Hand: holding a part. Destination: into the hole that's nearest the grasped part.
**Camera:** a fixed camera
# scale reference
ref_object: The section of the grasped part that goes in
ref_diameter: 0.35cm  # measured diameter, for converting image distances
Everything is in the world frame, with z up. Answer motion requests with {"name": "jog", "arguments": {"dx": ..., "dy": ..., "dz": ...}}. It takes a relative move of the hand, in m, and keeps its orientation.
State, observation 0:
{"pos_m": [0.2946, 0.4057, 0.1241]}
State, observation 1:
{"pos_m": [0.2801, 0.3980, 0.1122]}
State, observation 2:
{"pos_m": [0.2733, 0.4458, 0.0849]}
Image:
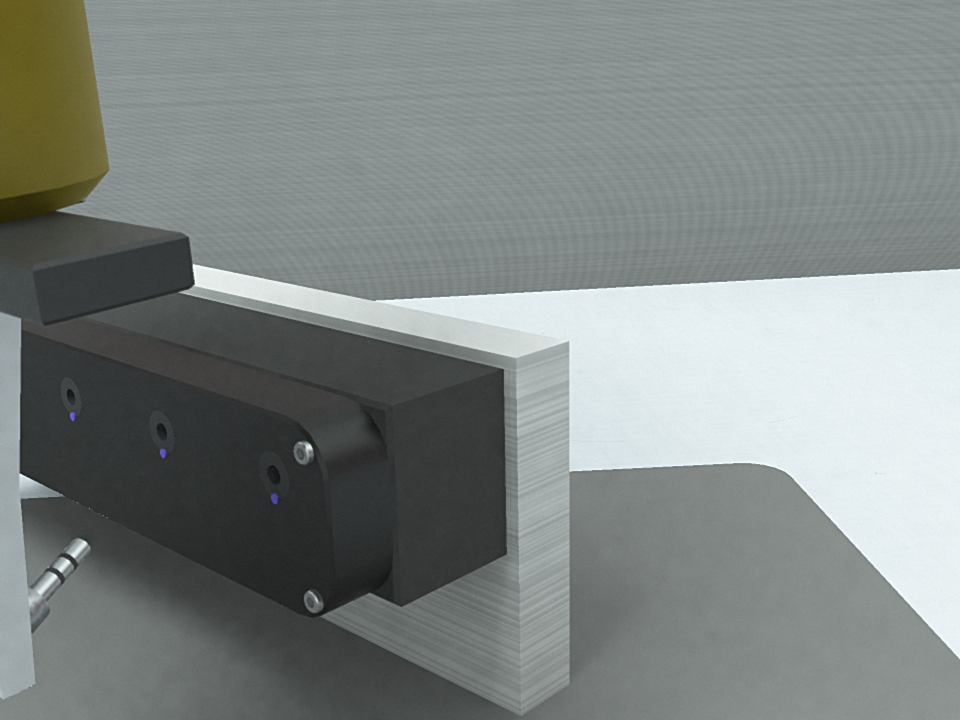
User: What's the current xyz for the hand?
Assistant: [0.2733, 0.4458, 0.0849]
